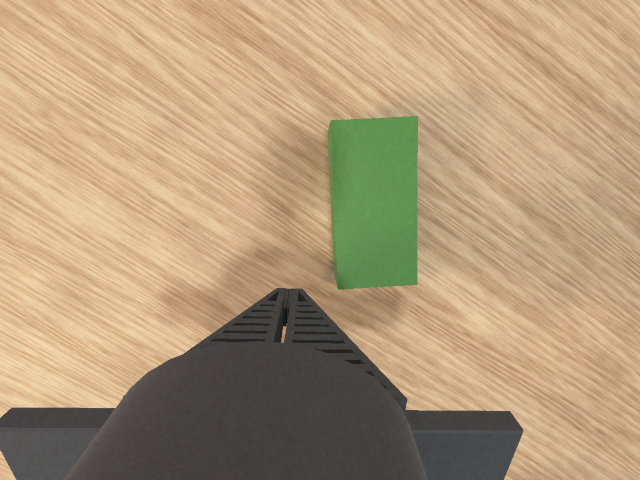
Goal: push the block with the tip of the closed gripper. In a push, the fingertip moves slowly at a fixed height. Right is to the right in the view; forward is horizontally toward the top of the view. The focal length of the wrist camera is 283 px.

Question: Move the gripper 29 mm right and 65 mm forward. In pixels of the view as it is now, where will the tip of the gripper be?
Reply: [352, 158]

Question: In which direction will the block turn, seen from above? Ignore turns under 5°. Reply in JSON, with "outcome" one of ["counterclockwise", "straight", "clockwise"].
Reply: {"outcome": "clockwise"}
